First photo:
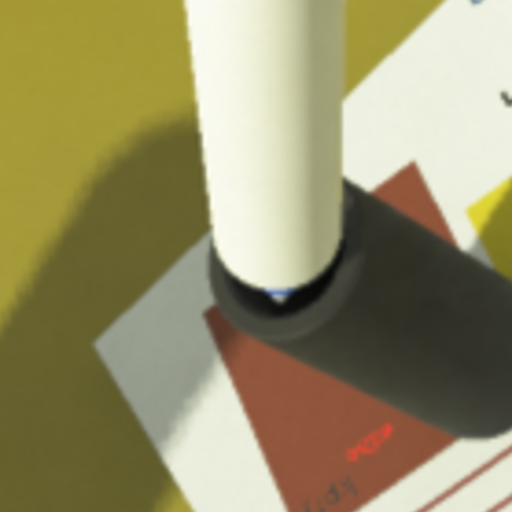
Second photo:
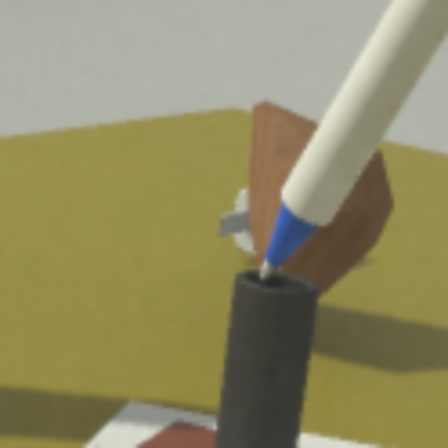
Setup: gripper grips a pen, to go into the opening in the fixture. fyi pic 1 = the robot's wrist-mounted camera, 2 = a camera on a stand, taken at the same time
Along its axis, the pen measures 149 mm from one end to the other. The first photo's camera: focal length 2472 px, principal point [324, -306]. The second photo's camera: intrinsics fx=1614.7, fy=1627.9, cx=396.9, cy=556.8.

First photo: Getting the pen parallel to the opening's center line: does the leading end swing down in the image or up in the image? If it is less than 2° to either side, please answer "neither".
Up

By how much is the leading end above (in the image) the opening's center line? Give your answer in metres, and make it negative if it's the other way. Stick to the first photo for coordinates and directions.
-0.0035

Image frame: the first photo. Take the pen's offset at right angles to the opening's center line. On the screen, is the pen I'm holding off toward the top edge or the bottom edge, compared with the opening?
bottom

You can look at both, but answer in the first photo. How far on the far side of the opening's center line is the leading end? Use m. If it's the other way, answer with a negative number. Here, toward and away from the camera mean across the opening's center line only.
-0.0022

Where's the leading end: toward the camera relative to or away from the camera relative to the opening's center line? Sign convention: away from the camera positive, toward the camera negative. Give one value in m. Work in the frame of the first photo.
-0.0022

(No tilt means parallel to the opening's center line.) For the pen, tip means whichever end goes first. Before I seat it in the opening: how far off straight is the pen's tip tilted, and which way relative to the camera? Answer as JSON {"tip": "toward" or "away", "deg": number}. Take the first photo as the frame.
{"tip": "away", "deg": 25.4}

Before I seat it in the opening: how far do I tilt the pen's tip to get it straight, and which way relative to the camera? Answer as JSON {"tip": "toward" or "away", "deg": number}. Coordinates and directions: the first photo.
{"tip": "toward", "deg": 25.4}
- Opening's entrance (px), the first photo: [283, 248]
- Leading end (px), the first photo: [280, 294]
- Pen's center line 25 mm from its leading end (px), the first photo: [275, 196]
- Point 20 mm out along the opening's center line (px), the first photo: [158, 178]
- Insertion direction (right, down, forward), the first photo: [0.49, 0.45, 0.75]
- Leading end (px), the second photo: [261, 279]
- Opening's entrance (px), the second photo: [277, 280]
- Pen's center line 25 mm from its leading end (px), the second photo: [325, 173]
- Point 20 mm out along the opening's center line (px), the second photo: [291, 170]
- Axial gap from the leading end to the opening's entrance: 0.0004 m
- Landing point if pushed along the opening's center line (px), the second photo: [261, 281]
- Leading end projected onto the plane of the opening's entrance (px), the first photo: [283, 295]

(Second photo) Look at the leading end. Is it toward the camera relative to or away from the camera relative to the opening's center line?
Toward
